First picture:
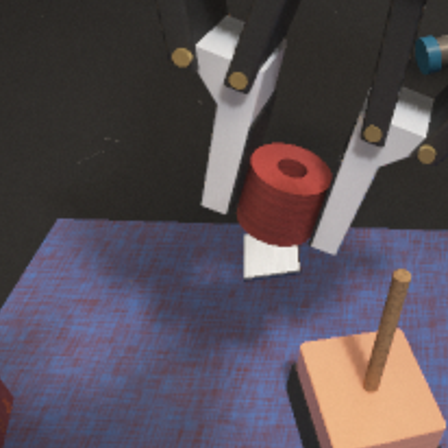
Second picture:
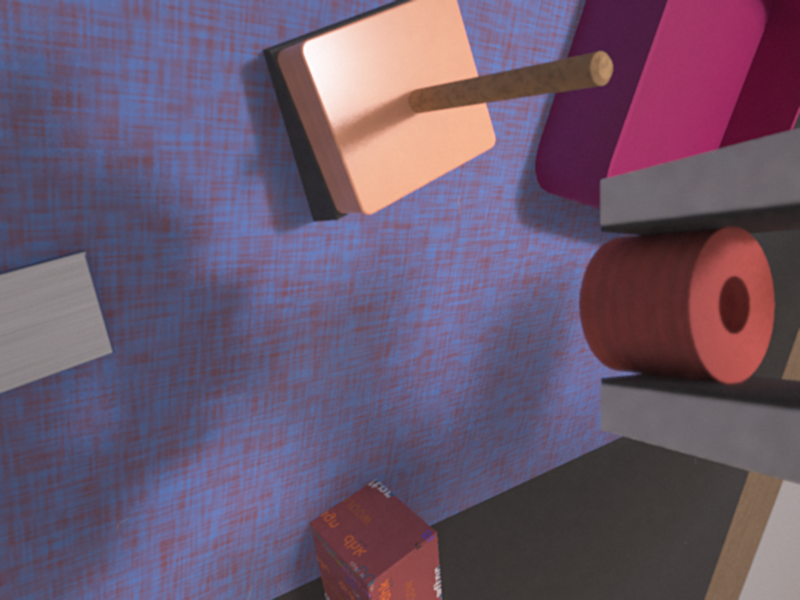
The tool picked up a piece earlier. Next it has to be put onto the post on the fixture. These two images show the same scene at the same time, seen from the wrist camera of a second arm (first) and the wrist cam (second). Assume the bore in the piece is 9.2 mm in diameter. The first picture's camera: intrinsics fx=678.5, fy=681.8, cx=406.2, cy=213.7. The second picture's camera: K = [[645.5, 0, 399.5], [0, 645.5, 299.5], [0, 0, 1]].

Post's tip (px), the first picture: (403, 273)
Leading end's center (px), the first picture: (275, 220)
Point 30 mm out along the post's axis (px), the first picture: (424, 200)
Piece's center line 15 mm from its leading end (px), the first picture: (287, 183)
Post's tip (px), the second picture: (605, 67)
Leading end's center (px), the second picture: (623, 304)
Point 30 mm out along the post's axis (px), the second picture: (773, 37)
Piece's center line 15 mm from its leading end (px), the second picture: (700, 304)
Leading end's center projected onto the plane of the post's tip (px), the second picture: (583, 297)
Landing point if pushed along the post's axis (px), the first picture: (272, 242)
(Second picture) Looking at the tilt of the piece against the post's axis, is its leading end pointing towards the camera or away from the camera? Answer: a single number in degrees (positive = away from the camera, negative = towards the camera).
1
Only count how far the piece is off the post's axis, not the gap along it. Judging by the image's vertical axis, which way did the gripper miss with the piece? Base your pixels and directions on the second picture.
Down
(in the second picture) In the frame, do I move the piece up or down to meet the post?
up
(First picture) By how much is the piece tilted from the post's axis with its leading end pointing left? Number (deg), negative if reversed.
8
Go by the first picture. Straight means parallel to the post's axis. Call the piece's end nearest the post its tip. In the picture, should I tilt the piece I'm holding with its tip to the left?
No
